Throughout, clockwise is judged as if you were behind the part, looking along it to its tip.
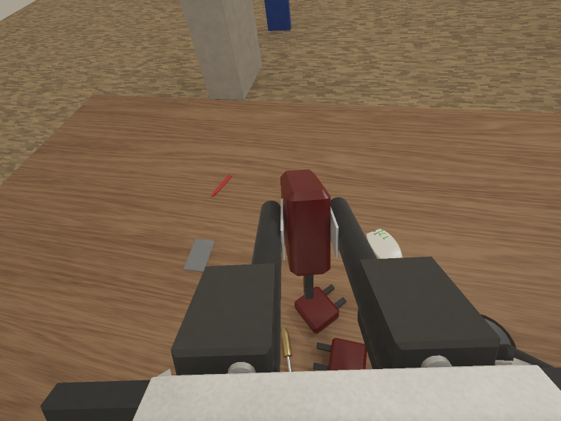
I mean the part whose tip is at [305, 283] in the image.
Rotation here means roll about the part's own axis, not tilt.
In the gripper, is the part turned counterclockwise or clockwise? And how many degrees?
Counterclockwise, 4°
